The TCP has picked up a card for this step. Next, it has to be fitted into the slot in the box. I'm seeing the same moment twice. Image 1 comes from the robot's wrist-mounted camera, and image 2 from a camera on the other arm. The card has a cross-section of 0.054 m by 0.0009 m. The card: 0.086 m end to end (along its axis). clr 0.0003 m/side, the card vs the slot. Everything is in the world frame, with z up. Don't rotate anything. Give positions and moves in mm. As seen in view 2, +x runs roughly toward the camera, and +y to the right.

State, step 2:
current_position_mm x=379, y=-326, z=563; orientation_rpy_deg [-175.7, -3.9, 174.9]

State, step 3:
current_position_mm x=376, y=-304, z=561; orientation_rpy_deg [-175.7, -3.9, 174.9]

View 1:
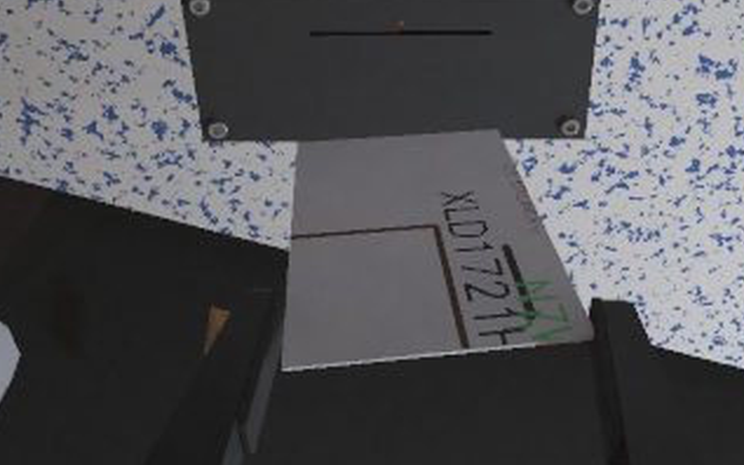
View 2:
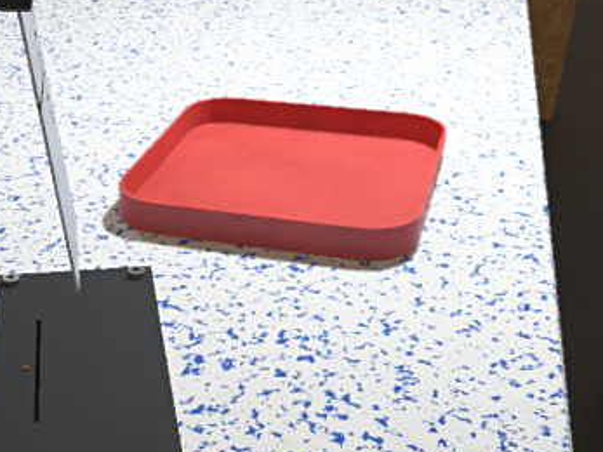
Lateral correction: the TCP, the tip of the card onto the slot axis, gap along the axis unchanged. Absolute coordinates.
x=374, y=-318, z=561

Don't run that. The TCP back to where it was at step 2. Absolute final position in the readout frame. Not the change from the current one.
x=379, y=-326, z=563
